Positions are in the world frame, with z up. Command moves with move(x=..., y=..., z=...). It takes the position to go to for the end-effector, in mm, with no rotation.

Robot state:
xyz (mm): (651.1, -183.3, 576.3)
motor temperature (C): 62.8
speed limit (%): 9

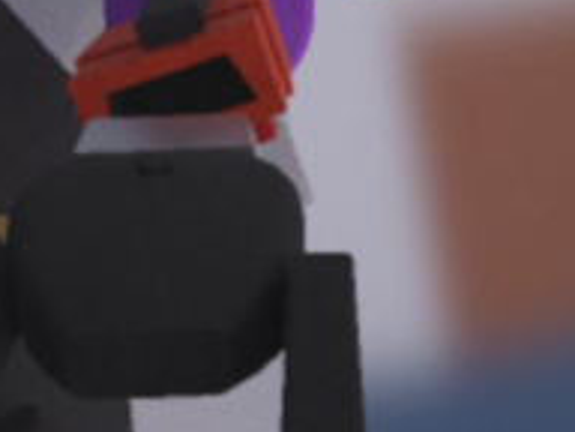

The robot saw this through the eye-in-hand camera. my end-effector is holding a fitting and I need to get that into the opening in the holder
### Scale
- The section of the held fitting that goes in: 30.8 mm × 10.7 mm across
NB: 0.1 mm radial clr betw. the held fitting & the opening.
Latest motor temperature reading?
62.8 C
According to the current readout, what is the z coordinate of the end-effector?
576.3 mm
